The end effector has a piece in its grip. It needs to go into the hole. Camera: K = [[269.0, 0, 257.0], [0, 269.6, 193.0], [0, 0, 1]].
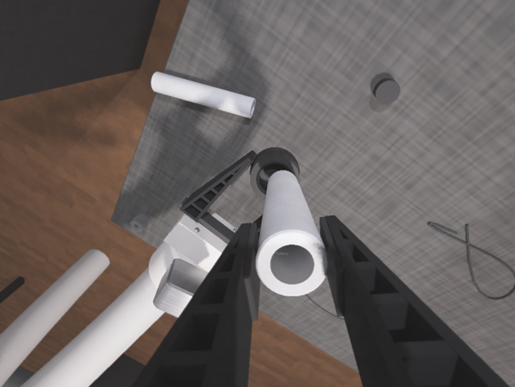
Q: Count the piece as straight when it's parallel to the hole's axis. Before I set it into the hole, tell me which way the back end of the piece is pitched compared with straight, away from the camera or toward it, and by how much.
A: Toward the camera by 8°

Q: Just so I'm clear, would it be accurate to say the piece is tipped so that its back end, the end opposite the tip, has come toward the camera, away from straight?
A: Yes

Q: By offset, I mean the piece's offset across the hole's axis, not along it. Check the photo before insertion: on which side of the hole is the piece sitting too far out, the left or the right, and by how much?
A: The right, 6 mm

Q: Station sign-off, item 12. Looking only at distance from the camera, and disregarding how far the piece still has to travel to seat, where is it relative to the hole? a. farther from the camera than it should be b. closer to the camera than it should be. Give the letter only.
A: a

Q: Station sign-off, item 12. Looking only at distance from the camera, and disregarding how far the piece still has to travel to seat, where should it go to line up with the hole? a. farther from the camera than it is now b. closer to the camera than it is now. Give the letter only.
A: b
